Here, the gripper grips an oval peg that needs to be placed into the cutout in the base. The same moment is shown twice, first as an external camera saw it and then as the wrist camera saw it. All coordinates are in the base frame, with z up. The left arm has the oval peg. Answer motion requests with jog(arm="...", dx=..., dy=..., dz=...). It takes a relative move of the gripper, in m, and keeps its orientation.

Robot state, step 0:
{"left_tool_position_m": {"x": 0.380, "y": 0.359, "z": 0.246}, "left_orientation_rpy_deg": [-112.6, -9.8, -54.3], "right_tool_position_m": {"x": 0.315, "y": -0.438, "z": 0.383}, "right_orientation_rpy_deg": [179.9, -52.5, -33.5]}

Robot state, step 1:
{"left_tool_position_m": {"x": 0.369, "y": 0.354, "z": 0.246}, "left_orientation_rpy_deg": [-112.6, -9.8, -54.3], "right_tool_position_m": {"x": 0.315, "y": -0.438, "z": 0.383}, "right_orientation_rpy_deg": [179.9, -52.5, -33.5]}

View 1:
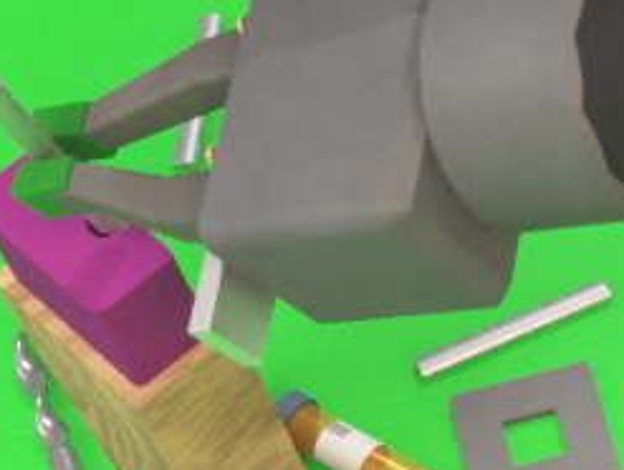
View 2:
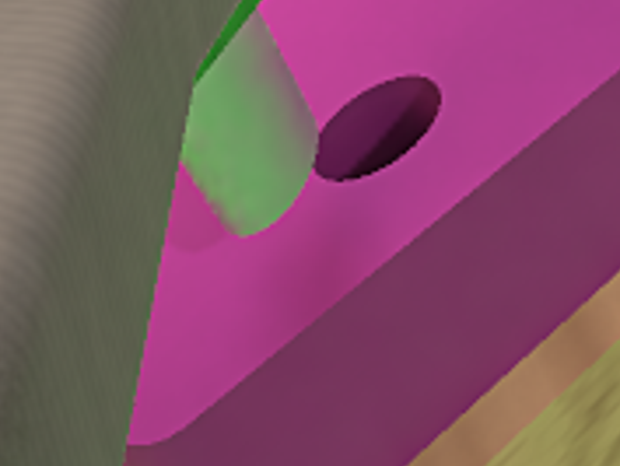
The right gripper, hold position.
jog(arm="right", dx=0.000, dy=0.000, dz=0.000)

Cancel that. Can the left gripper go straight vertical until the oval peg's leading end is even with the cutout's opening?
jog(arm="left", dx=0.000, dy=0.000, dz=-0.006)
